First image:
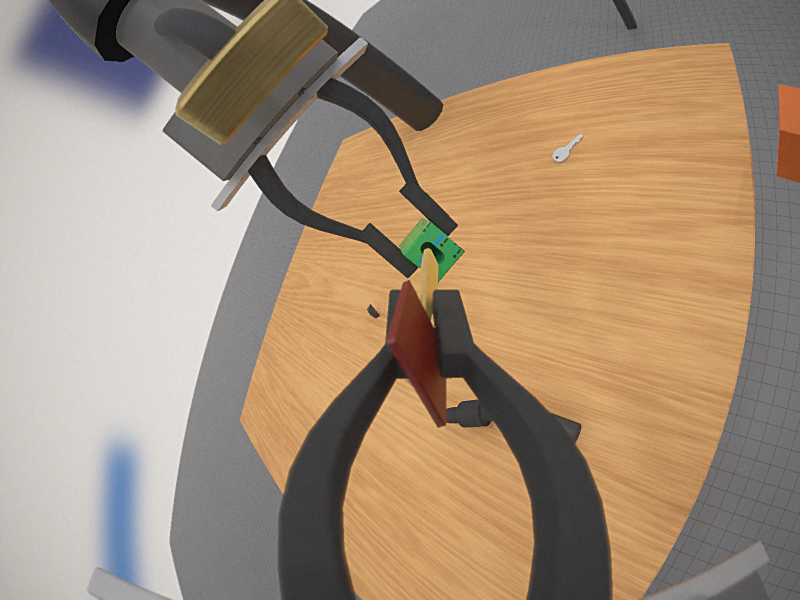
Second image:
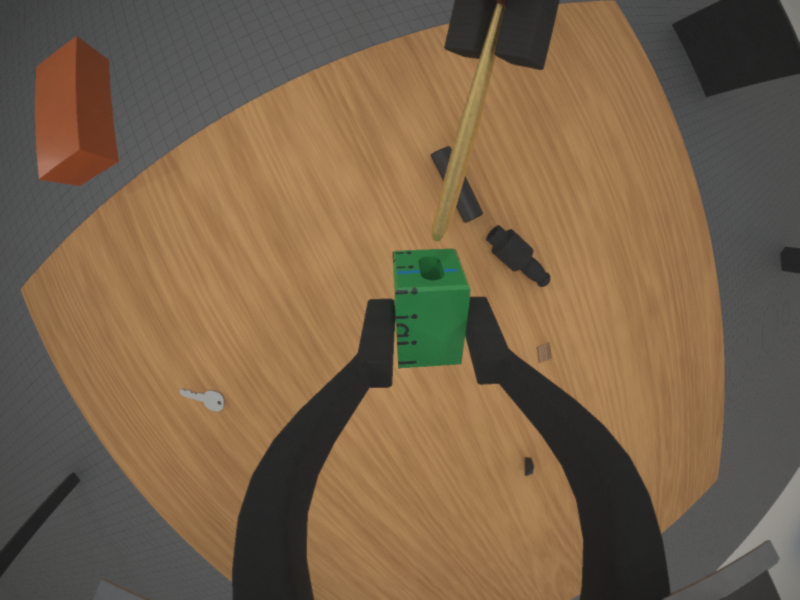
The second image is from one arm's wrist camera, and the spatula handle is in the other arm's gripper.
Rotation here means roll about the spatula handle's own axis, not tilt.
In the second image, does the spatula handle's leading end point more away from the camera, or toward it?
Away

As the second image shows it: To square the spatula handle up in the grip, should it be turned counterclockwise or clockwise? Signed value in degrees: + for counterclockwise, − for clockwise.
-26

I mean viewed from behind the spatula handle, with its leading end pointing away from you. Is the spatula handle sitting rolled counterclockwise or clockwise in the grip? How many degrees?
26° counterclockwise

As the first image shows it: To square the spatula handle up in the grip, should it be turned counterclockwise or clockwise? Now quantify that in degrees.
26° clockwise

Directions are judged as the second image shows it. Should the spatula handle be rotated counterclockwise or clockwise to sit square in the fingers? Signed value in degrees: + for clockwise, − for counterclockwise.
26
